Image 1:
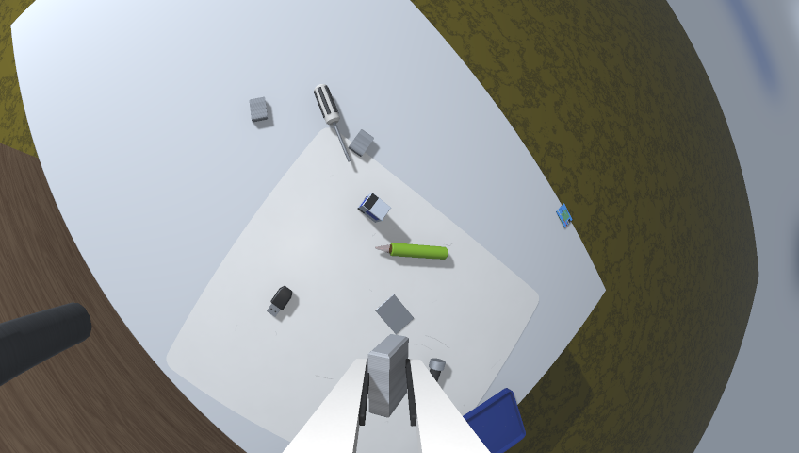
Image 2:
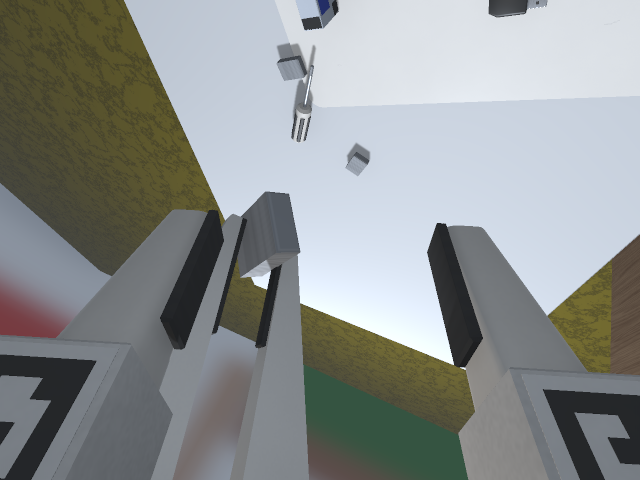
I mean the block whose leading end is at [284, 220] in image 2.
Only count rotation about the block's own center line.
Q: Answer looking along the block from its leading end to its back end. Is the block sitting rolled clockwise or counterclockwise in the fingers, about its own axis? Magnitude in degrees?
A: 23 deg counterclockwise
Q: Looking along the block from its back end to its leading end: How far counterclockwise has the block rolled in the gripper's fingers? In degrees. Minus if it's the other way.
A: -23
